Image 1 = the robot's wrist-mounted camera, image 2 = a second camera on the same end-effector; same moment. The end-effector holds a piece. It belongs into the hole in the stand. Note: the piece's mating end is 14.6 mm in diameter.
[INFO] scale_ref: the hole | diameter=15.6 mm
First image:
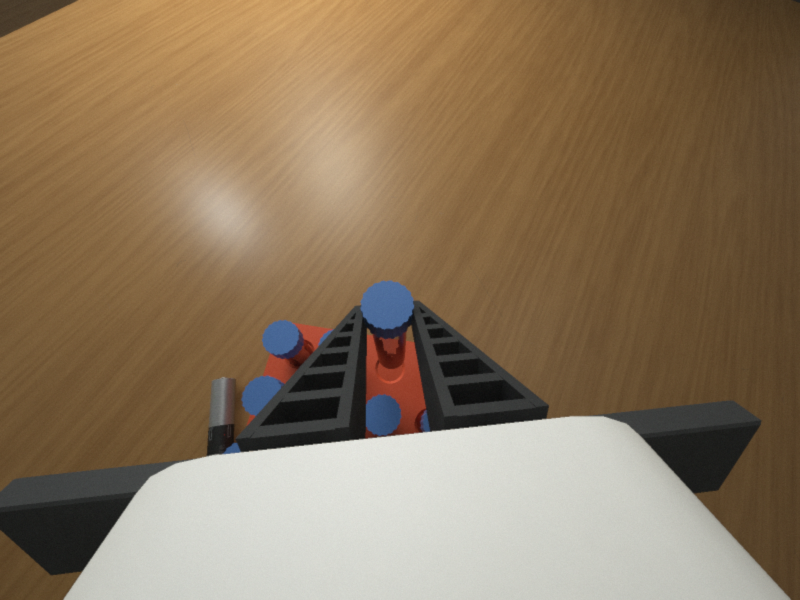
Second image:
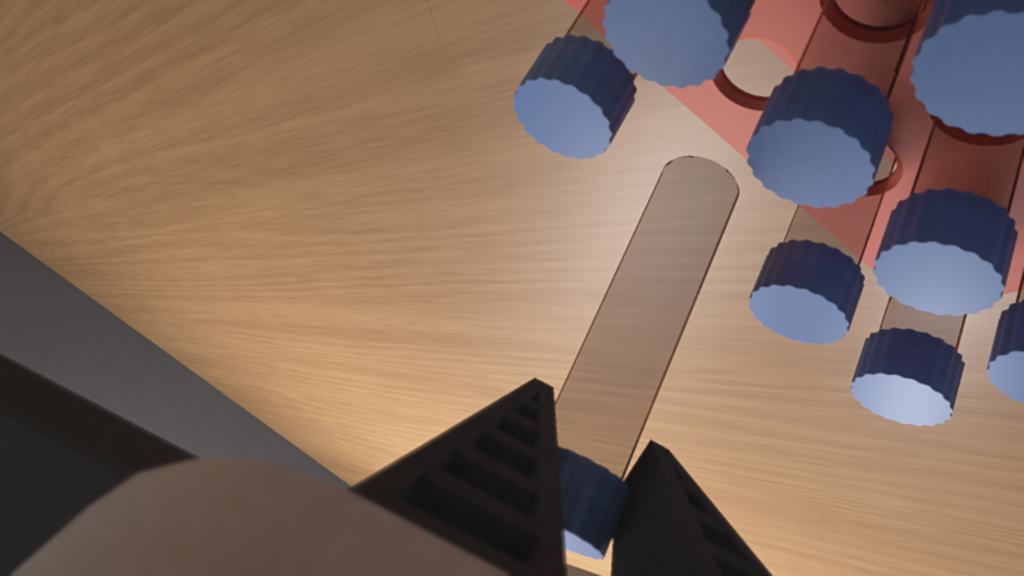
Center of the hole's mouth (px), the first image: (390, 368)
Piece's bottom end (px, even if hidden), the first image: (391, 356)
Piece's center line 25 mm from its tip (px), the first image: (390, 342)
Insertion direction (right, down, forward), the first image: [-0.06, 0.40, 0.92]
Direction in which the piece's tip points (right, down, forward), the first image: [-0.02, 0.44, 0.90]
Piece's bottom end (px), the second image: (702, 179)
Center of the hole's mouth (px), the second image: (755, 75)
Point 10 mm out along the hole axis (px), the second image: (738, 110)
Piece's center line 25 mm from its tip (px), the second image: (653, 291)
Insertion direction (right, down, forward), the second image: [0.45, -0.78, 0.43]
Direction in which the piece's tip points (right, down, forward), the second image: [0.43, -0.82, 0.38]
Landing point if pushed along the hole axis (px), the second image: (750, 80)
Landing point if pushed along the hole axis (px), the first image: (390, 365)
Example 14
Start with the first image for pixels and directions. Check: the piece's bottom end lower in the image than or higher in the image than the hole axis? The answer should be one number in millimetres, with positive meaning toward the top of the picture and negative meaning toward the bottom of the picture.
1.7
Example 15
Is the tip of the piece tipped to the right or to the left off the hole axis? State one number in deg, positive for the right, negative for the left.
3
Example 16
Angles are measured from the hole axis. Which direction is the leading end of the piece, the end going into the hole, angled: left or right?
right
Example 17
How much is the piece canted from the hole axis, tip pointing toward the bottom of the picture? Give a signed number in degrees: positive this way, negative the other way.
3
